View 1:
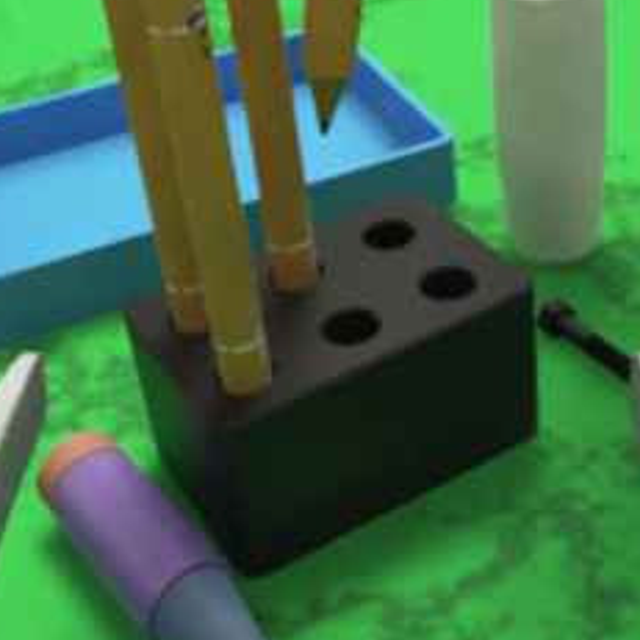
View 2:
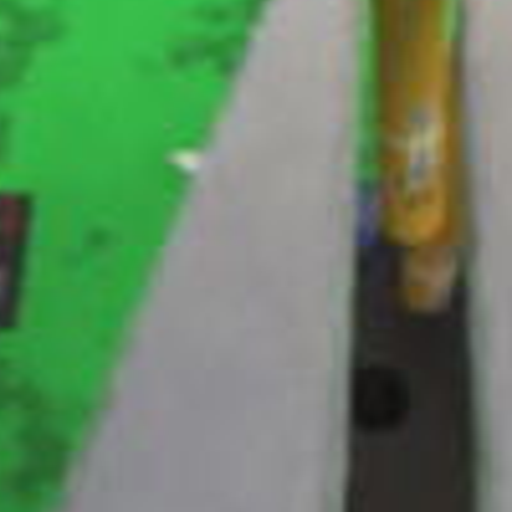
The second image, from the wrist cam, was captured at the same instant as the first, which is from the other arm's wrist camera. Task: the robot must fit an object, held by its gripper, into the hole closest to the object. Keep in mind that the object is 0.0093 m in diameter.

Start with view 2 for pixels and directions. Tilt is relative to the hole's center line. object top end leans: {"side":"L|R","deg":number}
{"side":"L","deg":5.6}

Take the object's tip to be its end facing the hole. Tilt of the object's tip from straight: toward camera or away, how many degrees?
Away, 9.3°

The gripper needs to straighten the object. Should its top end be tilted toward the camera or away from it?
away
